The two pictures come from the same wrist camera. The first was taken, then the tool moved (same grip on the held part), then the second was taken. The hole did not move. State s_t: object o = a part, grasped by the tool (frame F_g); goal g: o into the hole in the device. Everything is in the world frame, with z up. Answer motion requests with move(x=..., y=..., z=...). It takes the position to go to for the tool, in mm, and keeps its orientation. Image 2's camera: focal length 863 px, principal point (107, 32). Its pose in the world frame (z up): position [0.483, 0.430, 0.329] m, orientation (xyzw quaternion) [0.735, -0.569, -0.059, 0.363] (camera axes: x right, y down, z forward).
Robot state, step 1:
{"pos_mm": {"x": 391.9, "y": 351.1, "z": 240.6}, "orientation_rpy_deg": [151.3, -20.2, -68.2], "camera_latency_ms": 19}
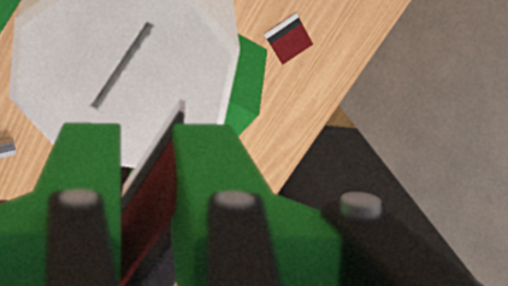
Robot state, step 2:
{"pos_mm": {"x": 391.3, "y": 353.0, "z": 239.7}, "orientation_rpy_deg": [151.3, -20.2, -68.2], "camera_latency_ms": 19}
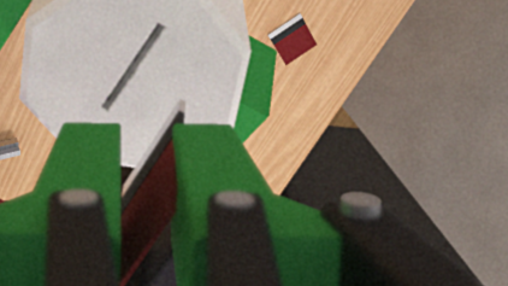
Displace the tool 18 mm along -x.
move(x=373.3, y=353.0, z=239.7)

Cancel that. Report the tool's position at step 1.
{"x": 391.9, "y": 351.1, "z": 240.6}

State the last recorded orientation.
[151.3, -20.2, -68.2]
